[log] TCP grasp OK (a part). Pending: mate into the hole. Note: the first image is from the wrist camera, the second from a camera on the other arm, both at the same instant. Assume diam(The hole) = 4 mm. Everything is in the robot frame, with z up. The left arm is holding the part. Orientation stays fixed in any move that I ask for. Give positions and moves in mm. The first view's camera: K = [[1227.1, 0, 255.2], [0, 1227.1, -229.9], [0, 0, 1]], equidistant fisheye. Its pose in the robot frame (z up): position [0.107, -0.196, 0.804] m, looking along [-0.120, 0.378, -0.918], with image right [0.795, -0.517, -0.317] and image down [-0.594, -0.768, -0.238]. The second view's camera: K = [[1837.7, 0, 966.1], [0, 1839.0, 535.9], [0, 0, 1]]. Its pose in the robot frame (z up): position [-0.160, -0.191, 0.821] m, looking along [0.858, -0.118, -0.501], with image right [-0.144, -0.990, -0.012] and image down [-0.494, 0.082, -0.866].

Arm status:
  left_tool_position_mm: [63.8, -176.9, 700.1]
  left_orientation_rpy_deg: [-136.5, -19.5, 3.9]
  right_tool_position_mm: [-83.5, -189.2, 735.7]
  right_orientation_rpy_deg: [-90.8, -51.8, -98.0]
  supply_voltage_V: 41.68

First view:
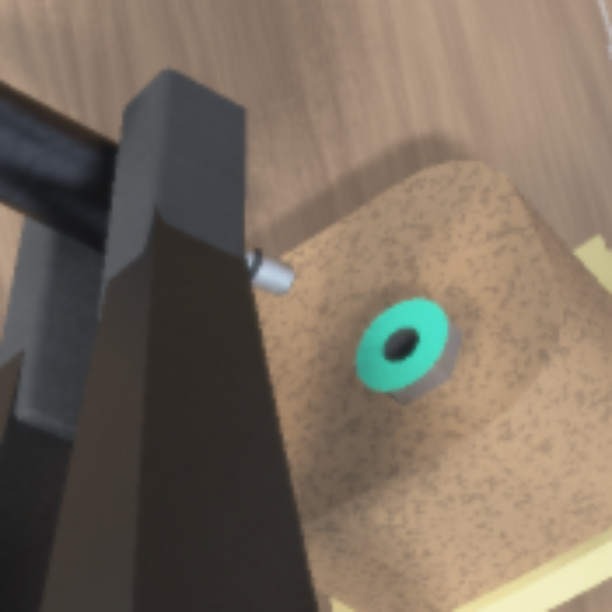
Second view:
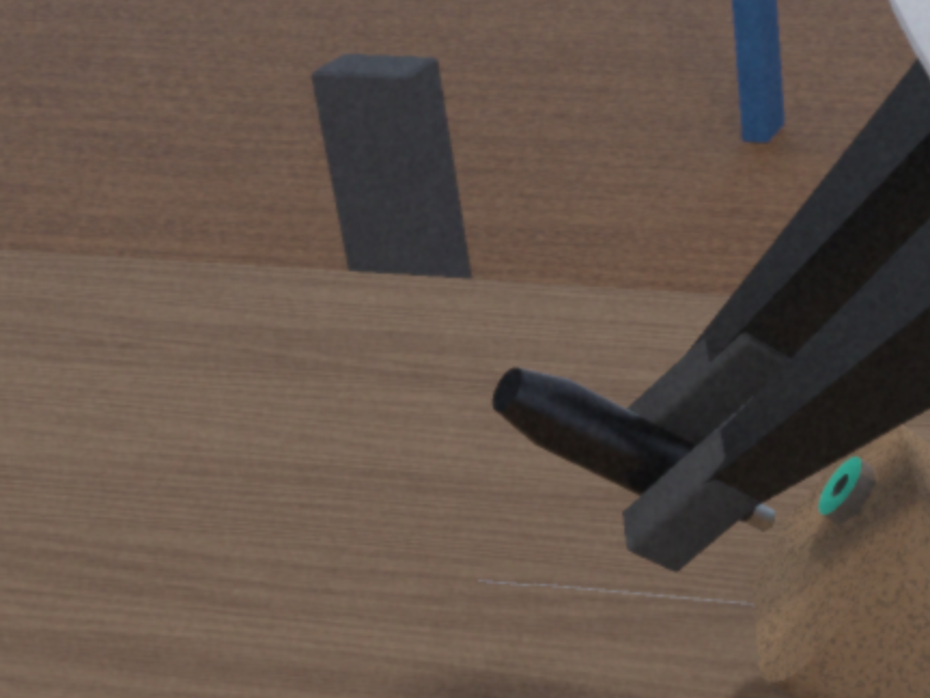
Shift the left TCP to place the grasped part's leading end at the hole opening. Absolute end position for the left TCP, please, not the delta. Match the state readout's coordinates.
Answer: [70.3, -187.5, 701.4]
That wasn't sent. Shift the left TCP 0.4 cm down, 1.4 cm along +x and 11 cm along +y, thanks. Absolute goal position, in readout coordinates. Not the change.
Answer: [77.8, -66.9, 696.1]
